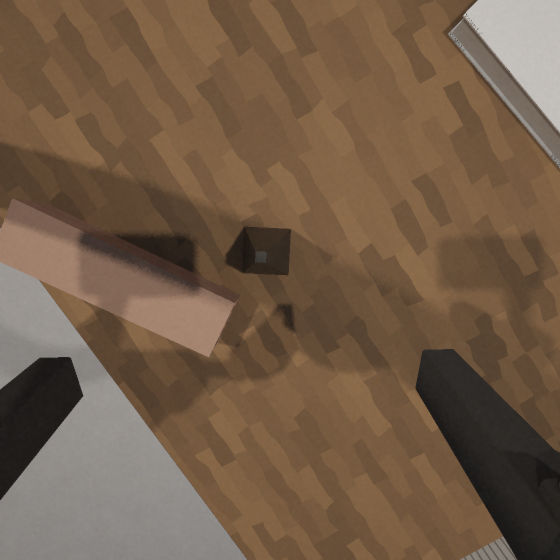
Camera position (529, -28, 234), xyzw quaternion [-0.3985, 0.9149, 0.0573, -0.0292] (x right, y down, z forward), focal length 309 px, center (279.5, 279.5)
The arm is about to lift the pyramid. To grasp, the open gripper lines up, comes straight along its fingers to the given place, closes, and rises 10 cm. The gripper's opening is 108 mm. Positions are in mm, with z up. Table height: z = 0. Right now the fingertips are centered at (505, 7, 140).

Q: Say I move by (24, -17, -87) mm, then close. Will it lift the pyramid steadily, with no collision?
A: Yes

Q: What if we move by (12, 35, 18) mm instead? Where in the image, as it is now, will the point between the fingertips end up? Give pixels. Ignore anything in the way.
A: (114, 458)

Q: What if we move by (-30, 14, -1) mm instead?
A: (280, 463)
